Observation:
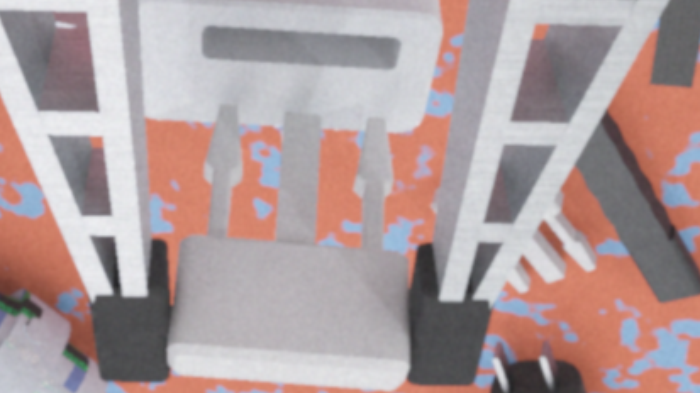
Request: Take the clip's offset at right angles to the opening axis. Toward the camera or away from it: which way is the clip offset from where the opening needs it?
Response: Away

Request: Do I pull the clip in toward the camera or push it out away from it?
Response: Pull it in toward the camera, 9.9 mm.

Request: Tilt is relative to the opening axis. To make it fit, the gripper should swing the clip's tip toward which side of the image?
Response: Left

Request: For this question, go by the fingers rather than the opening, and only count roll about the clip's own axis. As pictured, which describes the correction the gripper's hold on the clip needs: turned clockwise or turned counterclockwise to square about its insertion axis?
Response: It needs to be turned counterclockwise.

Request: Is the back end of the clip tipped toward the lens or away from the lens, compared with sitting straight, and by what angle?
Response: Away from the lens, 10°
